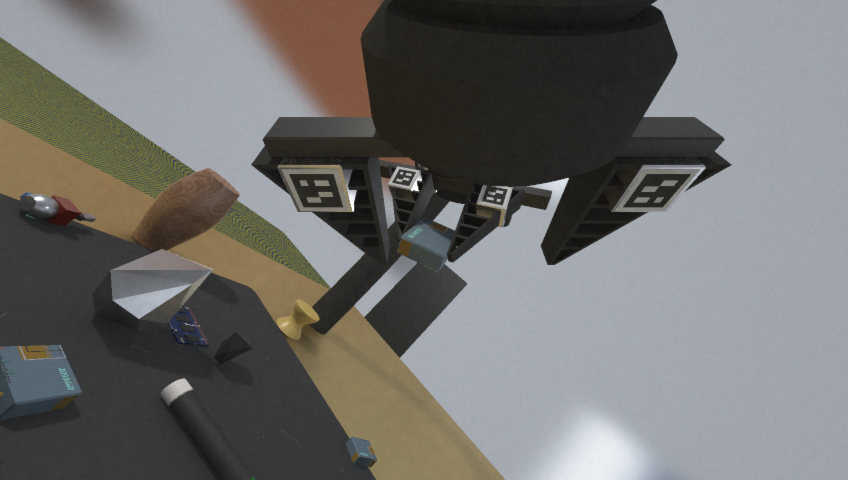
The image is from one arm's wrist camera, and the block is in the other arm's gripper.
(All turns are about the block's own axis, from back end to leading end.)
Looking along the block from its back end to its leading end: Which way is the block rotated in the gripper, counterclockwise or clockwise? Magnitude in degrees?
Counterclockwise, 11 degrees
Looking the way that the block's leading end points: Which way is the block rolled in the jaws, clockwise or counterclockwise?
Counterclockwise
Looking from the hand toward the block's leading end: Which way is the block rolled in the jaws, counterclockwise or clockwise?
Counterclockwise
